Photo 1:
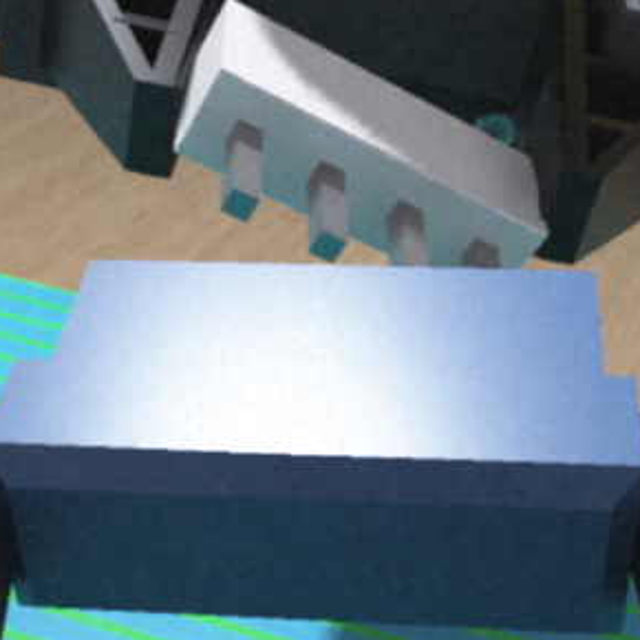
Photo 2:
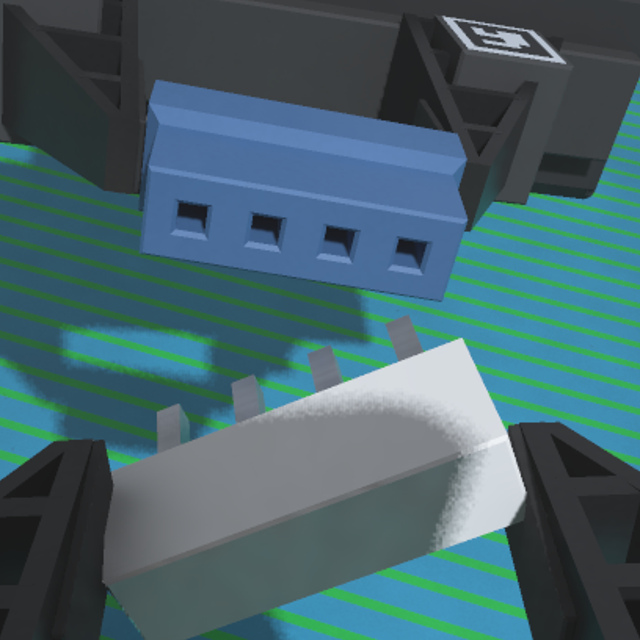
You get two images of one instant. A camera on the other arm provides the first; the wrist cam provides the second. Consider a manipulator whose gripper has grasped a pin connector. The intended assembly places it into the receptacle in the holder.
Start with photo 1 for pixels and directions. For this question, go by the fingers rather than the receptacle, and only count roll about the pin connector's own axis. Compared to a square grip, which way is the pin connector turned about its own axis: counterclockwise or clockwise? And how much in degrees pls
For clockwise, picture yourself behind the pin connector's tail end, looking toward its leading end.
Counterclockwise, 18.8 degrees
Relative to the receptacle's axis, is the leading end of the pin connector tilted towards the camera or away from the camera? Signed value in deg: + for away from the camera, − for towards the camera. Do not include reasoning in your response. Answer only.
0.7
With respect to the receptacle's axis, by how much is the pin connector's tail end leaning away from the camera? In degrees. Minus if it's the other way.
-0.7
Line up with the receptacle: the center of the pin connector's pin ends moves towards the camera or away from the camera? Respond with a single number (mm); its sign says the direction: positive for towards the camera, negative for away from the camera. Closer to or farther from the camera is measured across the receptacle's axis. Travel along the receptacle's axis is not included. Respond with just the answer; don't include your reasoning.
6.0
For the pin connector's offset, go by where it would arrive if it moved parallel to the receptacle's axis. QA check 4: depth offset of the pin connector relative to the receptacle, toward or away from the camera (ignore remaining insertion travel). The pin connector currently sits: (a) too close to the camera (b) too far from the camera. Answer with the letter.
b
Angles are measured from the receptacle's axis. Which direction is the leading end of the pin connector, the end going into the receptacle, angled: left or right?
right
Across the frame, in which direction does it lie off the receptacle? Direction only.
right
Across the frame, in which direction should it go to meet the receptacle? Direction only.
left
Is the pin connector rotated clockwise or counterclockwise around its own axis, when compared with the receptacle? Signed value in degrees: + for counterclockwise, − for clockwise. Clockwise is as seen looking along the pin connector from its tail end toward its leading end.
31.4
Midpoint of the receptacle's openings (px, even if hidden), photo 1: (341, 324)
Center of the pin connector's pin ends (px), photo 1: (369, 267)
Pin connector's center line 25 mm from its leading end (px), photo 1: (361, 120)
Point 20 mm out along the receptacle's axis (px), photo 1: (361, 184)
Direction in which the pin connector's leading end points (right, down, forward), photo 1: [0.00, 0.66, -0.75]
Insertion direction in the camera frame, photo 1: [-0.10, 0.64, -0.76]
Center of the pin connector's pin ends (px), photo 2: (284, 373)
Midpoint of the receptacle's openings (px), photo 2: (301, 238)
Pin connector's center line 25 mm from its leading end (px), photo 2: (318, 546)
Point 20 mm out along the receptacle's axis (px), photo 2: (305, 335)
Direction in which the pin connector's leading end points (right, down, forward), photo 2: [-0.11, -0.60, 0.79]
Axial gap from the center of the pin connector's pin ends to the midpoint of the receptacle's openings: 17.4 mm
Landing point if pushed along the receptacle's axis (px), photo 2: (284, 287)
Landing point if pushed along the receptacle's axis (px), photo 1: (353, 395)
